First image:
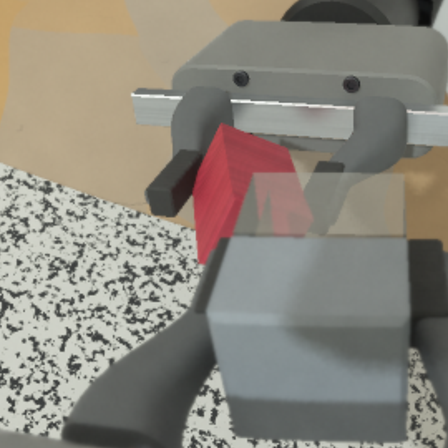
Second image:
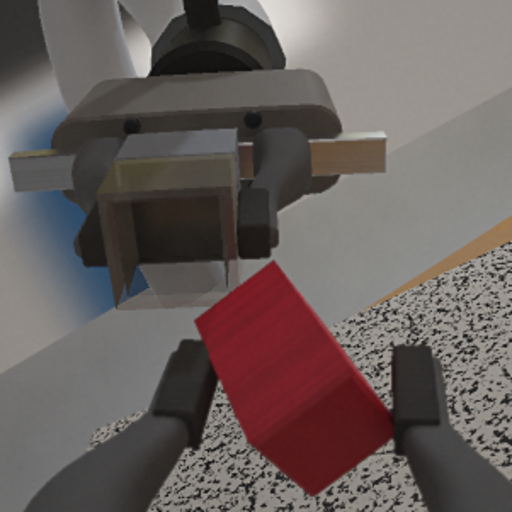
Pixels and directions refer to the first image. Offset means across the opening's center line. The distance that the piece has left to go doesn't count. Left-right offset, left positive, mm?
14.3 mm

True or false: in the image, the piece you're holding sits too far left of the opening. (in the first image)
True

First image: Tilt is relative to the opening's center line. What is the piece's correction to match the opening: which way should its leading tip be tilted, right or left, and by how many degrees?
Left, 16 degrees

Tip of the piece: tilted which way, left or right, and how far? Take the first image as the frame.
16° to the right

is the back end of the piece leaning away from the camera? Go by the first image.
yes

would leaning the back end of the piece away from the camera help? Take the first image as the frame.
no

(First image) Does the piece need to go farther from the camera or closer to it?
Closer to the camera, by 14.1 mm.

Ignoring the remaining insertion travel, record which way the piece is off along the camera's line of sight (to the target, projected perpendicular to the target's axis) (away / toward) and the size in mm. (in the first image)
Away, 14.1 mm

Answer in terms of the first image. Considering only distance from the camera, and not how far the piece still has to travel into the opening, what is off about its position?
It is too far from the camera
